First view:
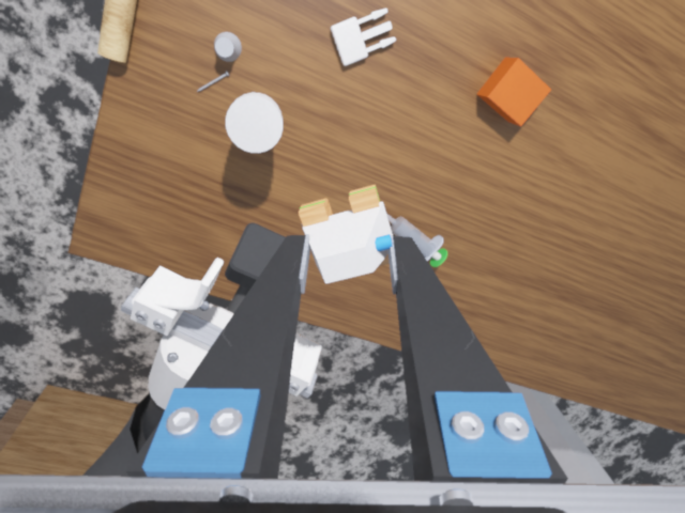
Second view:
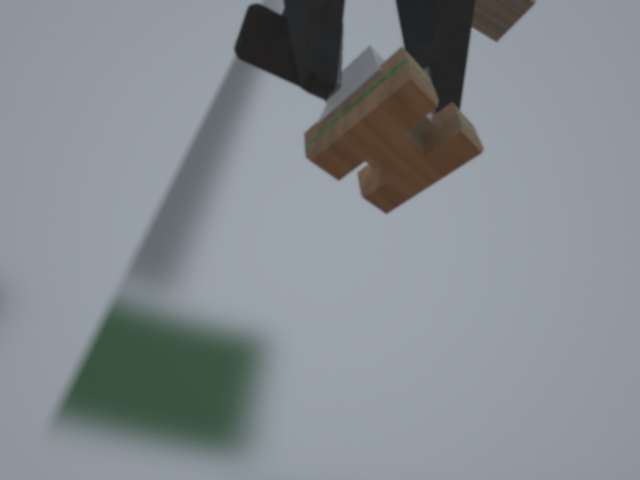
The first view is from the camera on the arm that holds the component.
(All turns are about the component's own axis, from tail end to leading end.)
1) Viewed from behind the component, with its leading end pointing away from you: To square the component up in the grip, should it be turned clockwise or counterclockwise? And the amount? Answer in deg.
clockwise, 18°
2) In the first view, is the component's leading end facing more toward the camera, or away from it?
away
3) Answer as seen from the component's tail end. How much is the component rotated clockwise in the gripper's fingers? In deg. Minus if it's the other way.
-18
